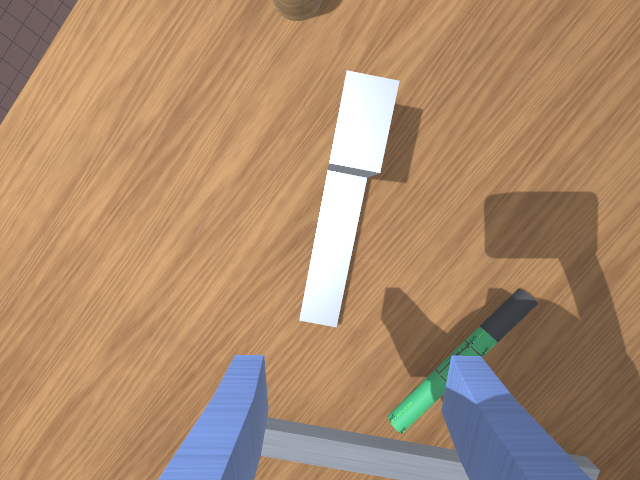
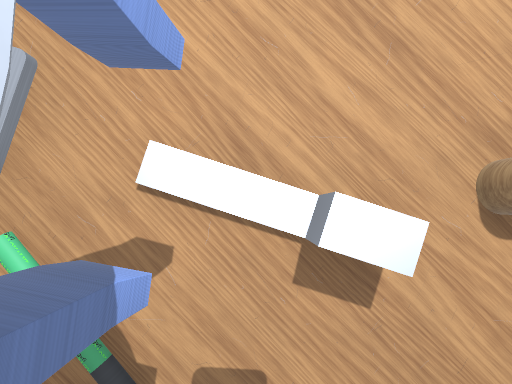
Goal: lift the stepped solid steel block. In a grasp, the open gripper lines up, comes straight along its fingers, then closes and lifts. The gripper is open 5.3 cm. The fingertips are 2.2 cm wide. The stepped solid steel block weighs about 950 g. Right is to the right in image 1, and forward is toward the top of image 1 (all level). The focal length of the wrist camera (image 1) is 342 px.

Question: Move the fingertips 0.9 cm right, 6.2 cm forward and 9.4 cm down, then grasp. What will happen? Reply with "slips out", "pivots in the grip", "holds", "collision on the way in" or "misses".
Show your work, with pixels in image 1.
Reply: Open fingertips: [309, 181] and [407, 181]
Their height above the table: 6.6 cm
Way in: clear.
Between the pads: nothing. They close 0.2 cm short of it.
Answer: misses

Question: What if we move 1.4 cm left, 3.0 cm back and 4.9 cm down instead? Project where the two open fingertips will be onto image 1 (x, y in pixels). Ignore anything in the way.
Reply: [254, 386] and [372, 387]
